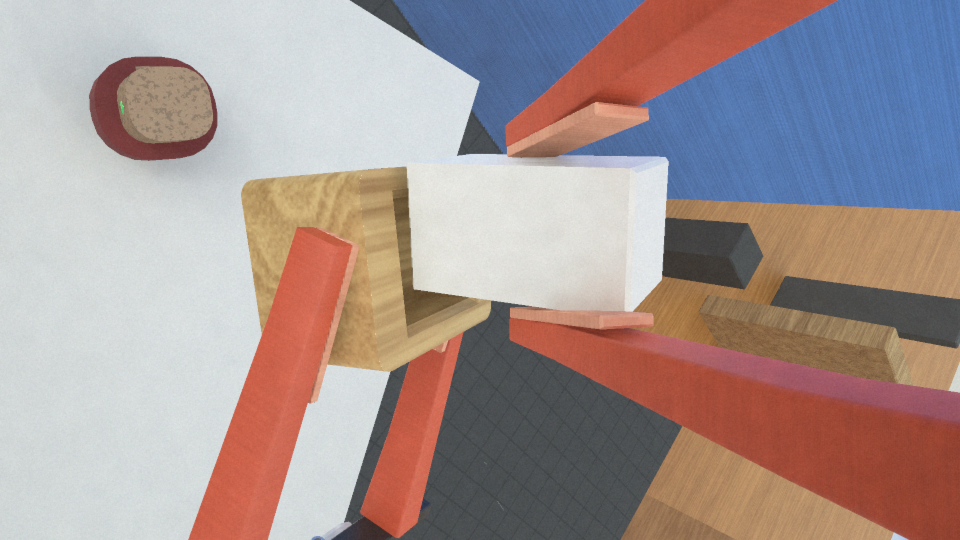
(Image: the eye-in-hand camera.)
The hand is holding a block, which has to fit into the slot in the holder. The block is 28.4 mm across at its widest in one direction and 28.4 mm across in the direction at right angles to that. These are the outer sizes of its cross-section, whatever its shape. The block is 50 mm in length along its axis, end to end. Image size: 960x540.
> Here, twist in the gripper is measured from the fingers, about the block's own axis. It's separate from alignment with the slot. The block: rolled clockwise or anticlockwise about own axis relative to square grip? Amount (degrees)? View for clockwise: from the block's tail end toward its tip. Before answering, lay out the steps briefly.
Across its tip, its midline runs from x=439, y=161 to x=443, y=270
Square in the fingers, that would run from x=446, y=162 to x=436, y=271
So it's rolled about 14° anticlockwise
Final answer: Anticlockwise, 14 deg
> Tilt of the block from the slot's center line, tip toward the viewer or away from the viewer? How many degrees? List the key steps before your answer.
Tip at x=441, y=217
50 mm back along its center line: x=649, y=232
If it were straight, that would be at x=650, y=209
The difference has a component of 0.8 px away from the viewer
At about 1.2 px/mm, that's 0.8 / 1.2 = 0.7 mm
Its tail end leans asin(0.7 / 50) = 1° that way, so its tip points toward the viewer
Final answer: Toward, 1 deg
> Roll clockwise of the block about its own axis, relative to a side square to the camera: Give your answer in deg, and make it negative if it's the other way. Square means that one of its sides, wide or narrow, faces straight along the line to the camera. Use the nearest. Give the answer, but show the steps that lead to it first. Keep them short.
Across its tip, its midline runs from x=439, y=161 to x=443, y=270
Square to the camera, that would run from x=445, y=162 to x=437, y=271
So it's rolled about 11° anticlockwise
Final answer: -11
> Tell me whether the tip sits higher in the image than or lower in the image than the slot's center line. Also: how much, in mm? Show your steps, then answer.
Tip at x=441, y=217, slot at x=440, y=253
Gap along the axis ≈ 1.4 mm
Pushed straight in, it lands at x=436, y=217
Its miss has a component of 35.9 px toward the top of the picture
Scale that way ≈ 4.09 px/mm
Offset = 35.9 / 4.09 = 8.8 mm
Final answer: Higher, 8.8 mm
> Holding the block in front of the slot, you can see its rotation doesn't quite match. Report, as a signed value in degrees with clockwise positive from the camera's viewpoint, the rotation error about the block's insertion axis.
-2 degrees
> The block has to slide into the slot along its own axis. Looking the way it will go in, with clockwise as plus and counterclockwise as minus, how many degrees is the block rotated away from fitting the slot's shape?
-2°
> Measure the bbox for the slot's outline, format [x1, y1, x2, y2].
[398, 188, 474, 327]
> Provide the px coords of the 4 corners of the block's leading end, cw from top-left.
x=406, y=166, x=467, y=157, x=469, y=258, x=412, y=283
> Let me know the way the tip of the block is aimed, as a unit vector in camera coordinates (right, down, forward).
[-0.88, -0.10, 0.47]
